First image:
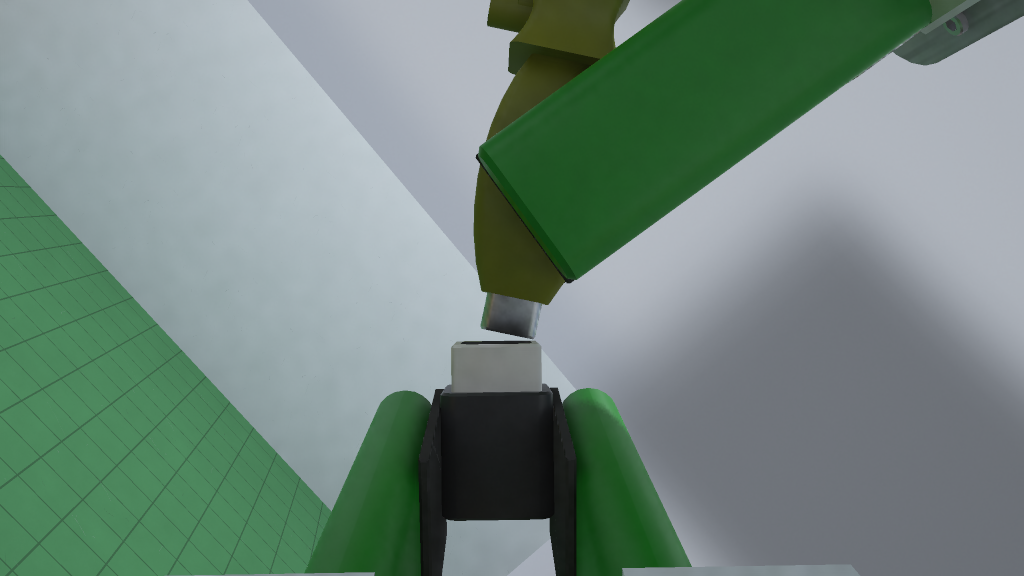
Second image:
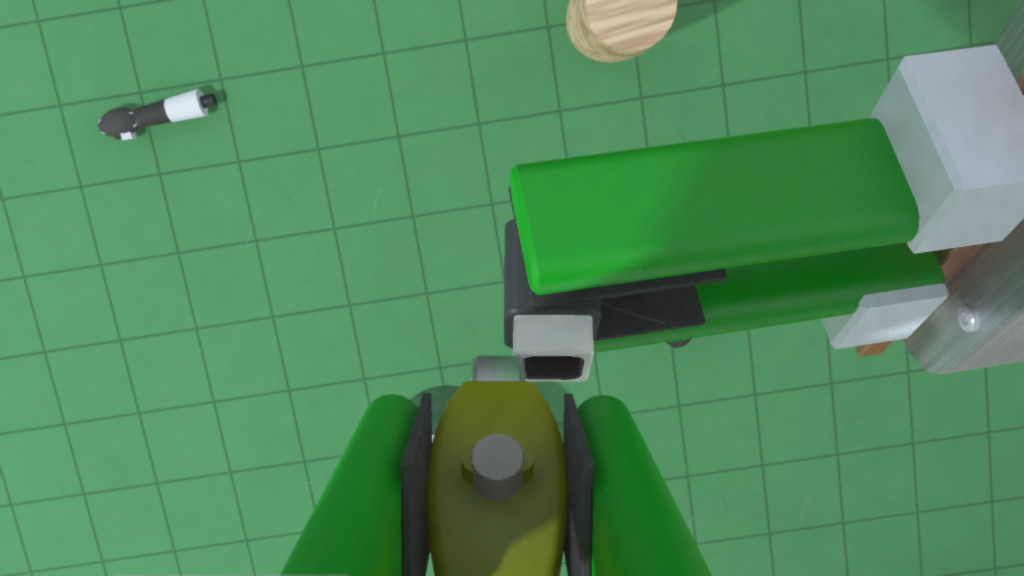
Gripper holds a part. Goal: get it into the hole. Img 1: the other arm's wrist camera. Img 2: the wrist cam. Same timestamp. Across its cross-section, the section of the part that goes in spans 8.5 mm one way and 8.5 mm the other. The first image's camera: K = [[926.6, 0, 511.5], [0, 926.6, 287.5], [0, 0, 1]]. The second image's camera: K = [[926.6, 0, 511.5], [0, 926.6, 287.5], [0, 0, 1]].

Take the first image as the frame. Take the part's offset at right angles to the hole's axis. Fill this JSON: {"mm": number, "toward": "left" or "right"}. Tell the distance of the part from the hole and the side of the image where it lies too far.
{"mm": 1.6, "toward": "right"}
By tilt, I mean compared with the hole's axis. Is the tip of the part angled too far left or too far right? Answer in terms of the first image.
Too far left
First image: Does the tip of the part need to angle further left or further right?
Further right
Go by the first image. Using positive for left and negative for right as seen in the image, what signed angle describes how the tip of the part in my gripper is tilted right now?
12°
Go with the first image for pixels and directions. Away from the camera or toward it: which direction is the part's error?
Away from the camera.
